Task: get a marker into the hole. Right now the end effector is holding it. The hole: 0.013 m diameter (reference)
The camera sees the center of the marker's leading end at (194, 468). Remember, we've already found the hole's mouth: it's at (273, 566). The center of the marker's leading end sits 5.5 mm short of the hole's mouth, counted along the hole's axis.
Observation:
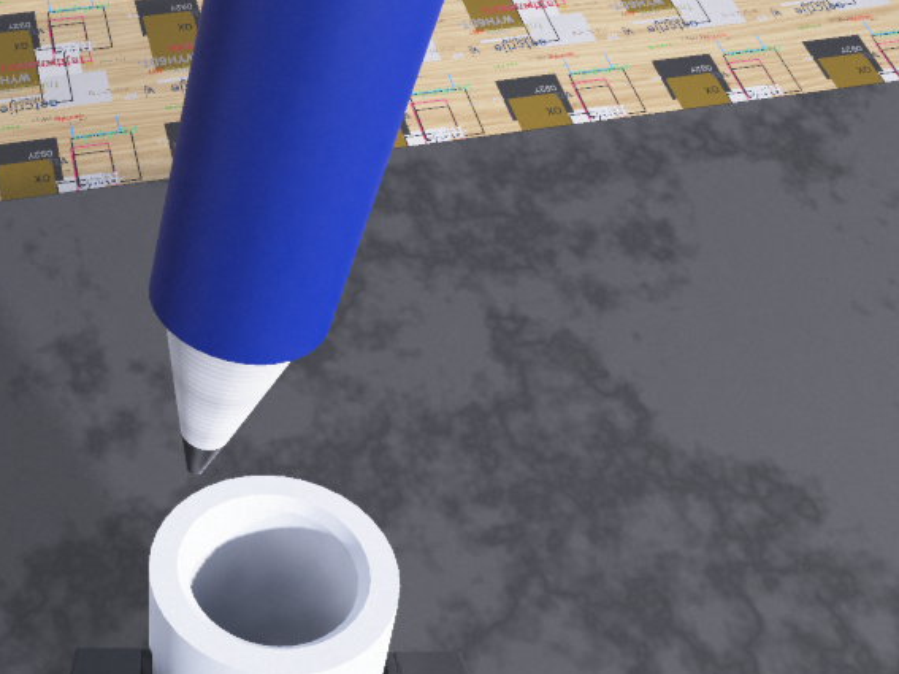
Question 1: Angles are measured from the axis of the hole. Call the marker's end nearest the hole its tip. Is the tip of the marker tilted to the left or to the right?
The tip is tilted to the left.

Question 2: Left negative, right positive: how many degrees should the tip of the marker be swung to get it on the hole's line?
9°

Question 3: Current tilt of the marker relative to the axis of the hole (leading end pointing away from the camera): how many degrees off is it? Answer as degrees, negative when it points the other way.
3

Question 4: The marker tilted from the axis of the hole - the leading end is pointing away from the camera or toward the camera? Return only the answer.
away

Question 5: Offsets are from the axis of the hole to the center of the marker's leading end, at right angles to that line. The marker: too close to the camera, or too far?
Too far

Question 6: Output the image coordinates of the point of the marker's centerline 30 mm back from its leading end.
(283, 137)

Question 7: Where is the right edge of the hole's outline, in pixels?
(359, 573)

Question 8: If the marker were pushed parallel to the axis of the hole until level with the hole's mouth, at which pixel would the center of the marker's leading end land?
(193, 517)

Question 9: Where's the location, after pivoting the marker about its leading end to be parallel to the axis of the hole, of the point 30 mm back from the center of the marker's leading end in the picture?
(205, 112)
